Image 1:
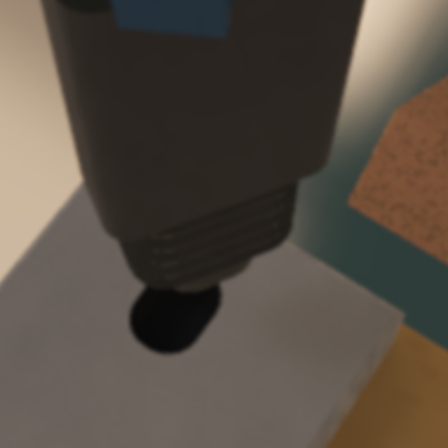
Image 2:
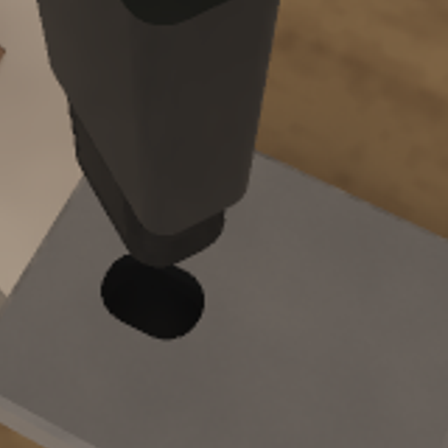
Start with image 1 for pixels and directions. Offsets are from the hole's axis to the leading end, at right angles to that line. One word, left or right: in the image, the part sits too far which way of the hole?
right
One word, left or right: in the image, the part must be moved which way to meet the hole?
left
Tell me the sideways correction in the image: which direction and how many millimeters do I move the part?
Left, 3.1 mm
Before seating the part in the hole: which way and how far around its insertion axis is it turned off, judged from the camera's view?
clockwise 33.2°
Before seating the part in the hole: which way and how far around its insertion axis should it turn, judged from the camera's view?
counterclockwise 33.2°
